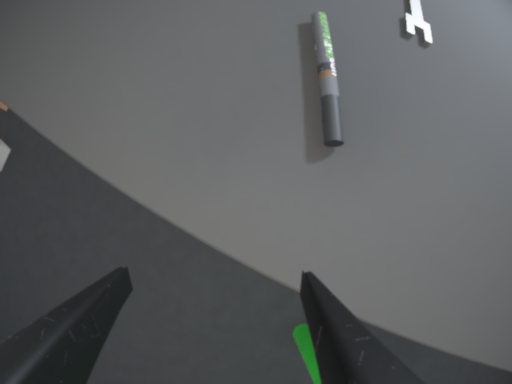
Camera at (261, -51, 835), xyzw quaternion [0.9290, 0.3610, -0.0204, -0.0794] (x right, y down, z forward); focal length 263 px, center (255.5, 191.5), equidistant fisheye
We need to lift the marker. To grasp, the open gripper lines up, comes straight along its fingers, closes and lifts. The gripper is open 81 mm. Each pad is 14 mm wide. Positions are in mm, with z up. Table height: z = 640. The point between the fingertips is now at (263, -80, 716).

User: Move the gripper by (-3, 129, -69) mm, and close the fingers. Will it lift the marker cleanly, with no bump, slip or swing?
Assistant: Yes.

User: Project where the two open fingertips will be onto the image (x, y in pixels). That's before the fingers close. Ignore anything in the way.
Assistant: (286, 135) and (380, 140)
